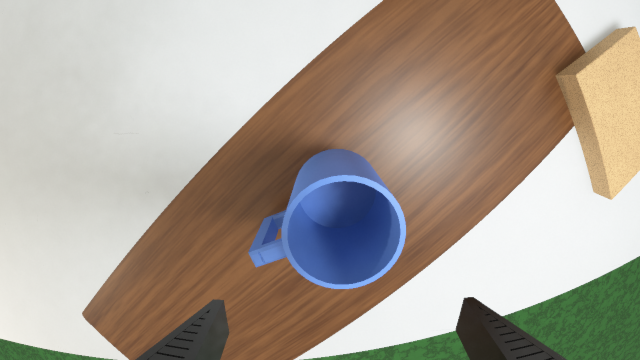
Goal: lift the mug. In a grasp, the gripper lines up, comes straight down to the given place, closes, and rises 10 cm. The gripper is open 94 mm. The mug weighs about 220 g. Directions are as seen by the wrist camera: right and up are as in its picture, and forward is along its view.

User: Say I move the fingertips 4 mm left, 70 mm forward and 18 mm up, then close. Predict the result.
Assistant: The fingers miss it, and close on air.
